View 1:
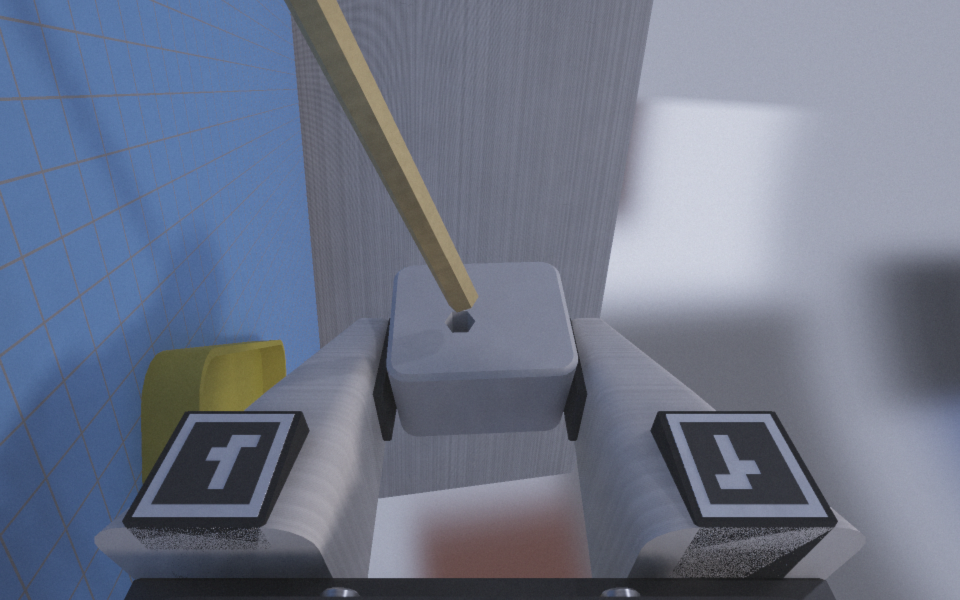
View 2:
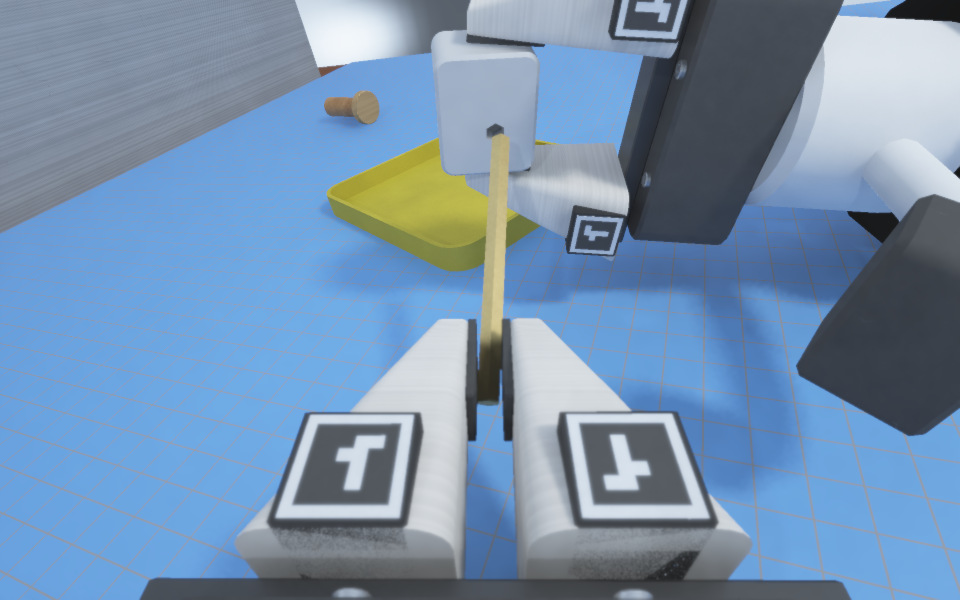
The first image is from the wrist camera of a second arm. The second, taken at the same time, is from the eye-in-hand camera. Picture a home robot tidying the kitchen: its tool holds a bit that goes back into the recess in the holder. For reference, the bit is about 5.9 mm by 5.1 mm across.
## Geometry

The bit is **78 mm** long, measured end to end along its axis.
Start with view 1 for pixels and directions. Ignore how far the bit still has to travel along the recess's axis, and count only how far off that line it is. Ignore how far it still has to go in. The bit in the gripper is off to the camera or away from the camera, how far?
To the camera, 0.8 mm.
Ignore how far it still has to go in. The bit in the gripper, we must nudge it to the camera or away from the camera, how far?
Away from the camera, 0.8 mm.
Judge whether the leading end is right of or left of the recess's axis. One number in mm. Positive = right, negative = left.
1.0
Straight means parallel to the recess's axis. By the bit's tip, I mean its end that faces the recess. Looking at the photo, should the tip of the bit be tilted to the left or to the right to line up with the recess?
To the left.
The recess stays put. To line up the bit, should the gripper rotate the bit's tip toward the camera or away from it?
Rotate the tip 9.7° away from the camera.
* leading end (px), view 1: [464, 302]
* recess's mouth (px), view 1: [459, 321]
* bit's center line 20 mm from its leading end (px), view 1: [419, 215]
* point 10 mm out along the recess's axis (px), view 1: [458, 288]
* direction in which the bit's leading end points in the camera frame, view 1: [0.34, 0.71, 0.61]
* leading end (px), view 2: [500, 139]
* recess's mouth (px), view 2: [495, 133]
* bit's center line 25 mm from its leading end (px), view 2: [497, 209]
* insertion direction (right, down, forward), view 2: [-0.10, -0.70, 0.71]
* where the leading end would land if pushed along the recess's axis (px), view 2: [497, 129]
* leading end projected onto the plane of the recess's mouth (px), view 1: [465, 324]
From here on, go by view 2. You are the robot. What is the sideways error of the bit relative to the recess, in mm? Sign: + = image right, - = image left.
+1.0 mm
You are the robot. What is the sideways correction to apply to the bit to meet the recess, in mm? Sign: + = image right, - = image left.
-1.0 mm
